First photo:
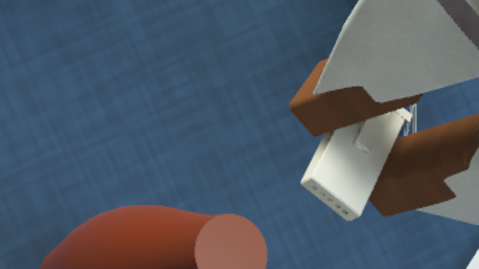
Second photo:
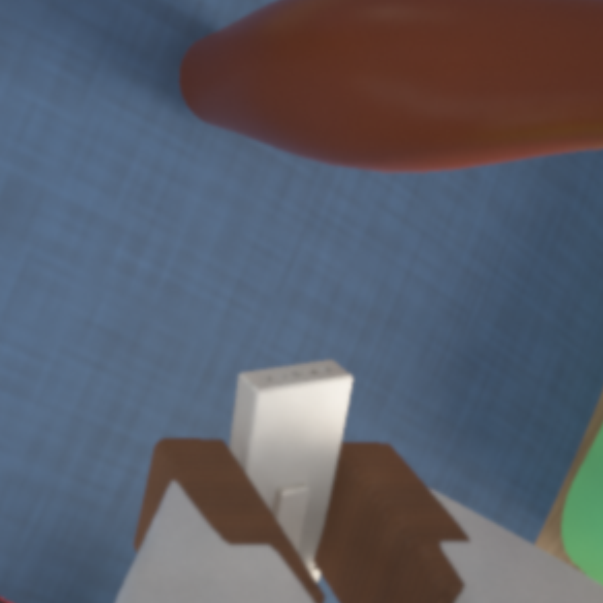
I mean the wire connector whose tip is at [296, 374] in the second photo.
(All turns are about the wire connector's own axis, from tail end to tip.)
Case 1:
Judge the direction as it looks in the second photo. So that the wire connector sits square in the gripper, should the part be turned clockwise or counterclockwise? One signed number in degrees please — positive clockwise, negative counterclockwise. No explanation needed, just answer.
8
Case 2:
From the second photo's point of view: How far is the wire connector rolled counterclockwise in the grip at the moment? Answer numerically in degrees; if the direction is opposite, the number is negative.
8
